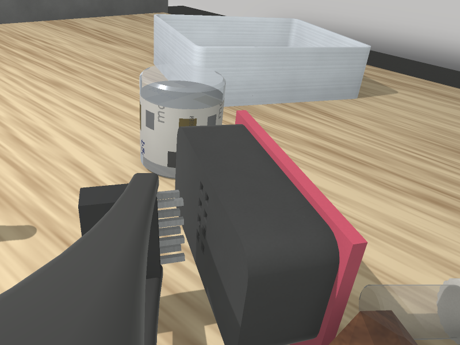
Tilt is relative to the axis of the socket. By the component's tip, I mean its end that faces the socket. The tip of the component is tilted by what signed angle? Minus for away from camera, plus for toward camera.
+2°
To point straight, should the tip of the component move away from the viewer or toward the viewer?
away
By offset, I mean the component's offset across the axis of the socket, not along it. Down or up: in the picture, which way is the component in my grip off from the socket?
down
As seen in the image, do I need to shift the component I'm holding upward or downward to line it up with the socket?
upward
